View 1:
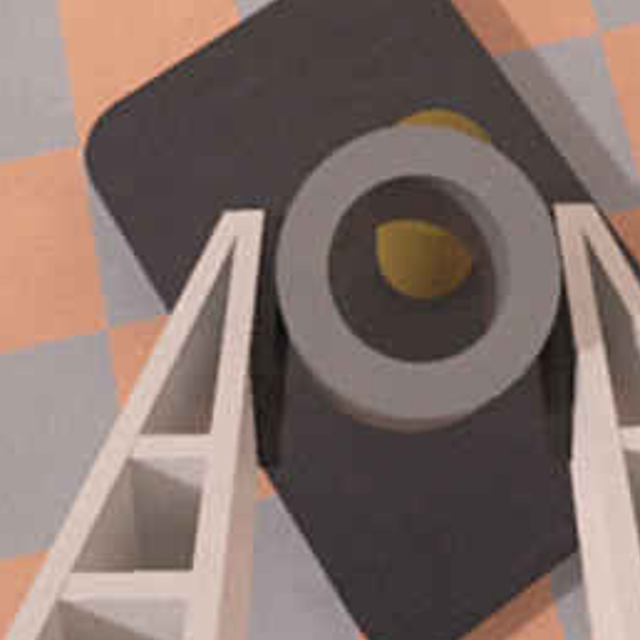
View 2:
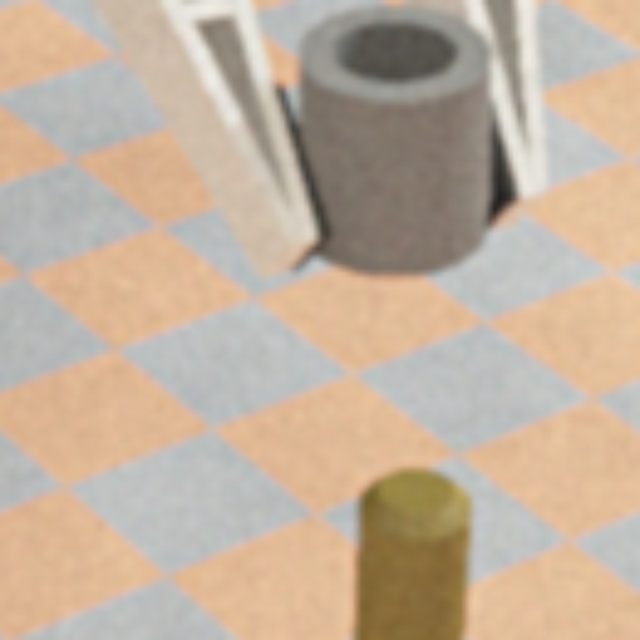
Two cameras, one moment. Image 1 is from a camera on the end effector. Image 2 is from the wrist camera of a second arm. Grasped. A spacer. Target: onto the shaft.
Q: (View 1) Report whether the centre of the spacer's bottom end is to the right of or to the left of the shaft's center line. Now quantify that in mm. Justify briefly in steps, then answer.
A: Leading end at [407, 301], shaft at [438, 168]
Gap along the axis ≈ 21.8 mm
Pushed straight on, it lands at [404, 328]
Its miss has a component of 35.3 px to the left
Scale that way ≈ 10.8 px/mm
Offset = 35.3 / 10.8 = 3.3 mm
Answer: Left, 3.3 mm
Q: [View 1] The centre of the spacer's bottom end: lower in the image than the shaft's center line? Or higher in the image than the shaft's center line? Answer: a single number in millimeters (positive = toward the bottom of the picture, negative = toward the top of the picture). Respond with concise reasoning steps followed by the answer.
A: Leading end at [407, 301], shaft at [438, 168]
Gap along the axis ≈ 21.8 mm
Pushed straight on, it lands at [404, 328]
Its miss has a component of 160.7 px toward the bottom of the picture
Scale that way ≈ 11.07 px/mm
Offset = 160.7 / 11.07 = 14.5 mm
Answer: +14.5
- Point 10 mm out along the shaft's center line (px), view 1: [441, 146]
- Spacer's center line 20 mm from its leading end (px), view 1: [418, 267]
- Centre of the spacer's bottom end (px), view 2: [392, 229]
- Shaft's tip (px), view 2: [416, 488]
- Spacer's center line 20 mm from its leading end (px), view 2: [395, 54]
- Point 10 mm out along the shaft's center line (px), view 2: [420, 407]
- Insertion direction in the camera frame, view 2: [-0.03, 0.80, 0.59]
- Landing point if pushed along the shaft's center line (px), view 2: [385, 407]
